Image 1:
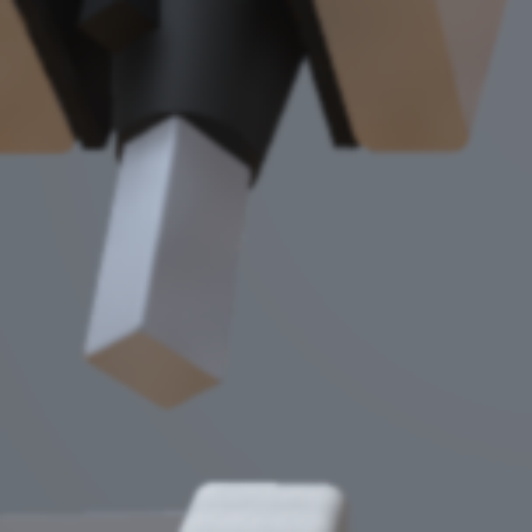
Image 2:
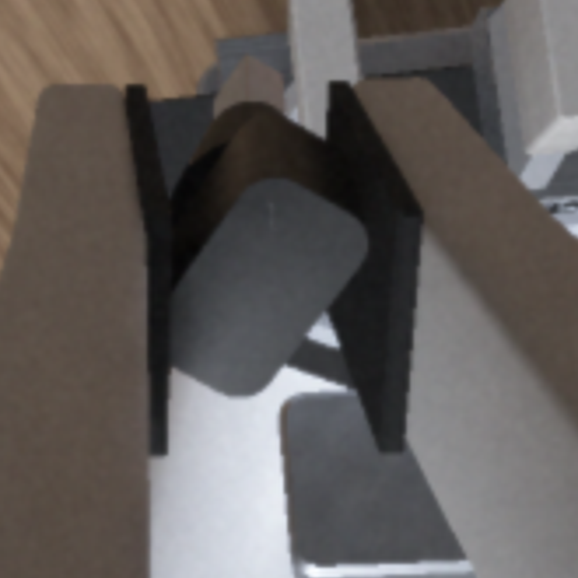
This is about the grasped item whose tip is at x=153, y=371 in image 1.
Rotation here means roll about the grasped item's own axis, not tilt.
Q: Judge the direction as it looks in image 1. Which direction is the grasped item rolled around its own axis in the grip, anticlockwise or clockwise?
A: Anticlockwise
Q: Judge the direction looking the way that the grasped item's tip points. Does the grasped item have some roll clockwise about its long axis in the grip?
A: Yes
